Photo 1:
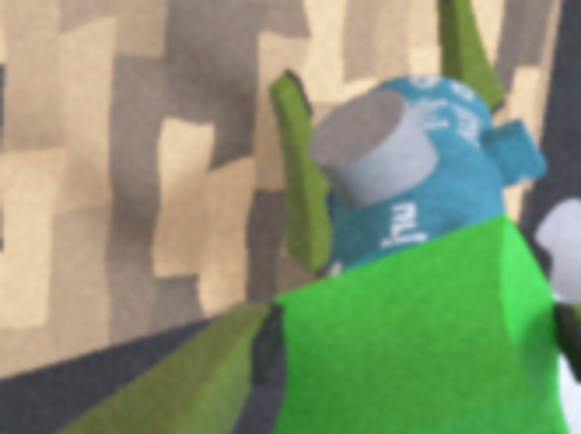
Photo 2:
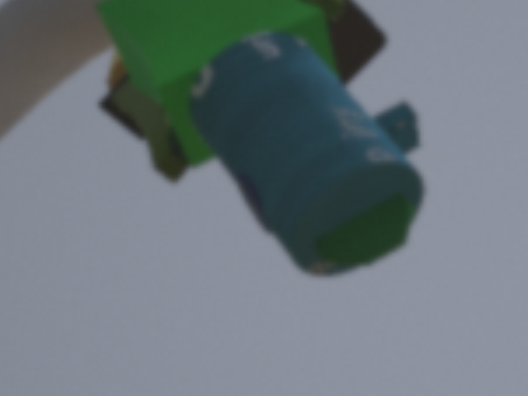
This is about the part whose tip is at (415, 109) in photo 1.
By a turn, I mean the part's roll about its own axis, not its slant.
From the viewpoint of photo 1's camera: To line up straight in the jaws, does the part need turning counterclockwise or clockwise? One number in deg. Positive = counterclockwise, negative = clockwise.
-25.6

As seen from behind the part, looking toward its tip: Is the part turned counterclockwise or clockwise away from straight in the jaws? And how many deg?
counterclockwise, 25.6°

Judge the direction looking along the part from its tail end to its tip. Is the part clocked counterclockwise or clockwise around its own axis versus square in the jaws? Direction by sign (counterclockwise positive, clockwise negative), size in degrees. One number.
25.6

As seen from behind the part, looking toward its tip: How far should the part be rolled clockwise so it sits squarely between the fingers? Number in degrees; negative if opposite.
25.6
